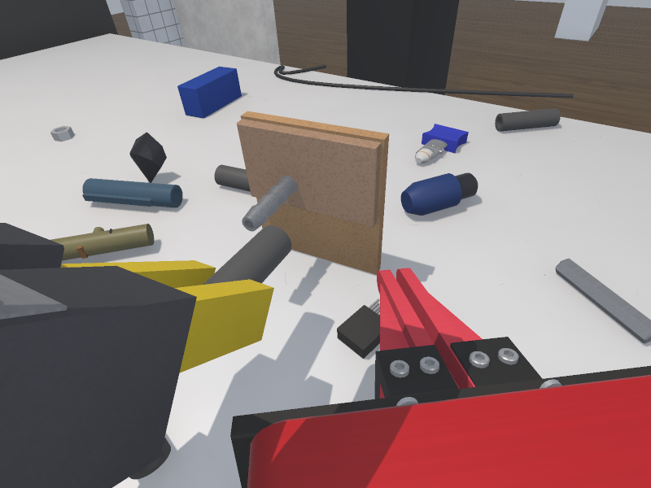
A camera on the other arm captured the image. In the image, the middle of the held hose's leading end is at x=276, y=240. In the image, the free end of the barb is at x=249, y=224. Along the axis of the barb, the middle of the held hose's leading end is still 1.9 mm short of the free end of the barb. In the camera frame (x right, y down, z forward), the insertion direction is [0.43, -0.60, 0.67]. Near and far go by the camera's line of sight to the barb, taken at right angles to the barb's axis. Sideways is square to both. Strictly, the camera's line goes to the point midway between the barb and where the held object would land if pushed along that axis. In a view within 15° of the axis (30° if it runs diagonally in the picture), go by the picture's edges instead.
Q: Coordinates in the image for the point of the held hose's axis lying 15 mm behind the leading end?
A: x=252, y=265
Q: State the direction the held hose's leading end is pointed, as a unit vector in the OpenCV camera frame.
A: [0.43, -0.53, 0.73]
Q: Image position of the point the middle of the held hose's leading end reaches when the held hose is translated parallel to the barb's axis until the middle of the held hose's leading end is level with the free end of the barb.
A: x=279, y=236
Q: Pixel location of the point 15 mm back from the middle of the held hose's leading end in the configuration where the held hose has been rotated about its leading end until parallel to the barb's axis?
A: x=252, y=267
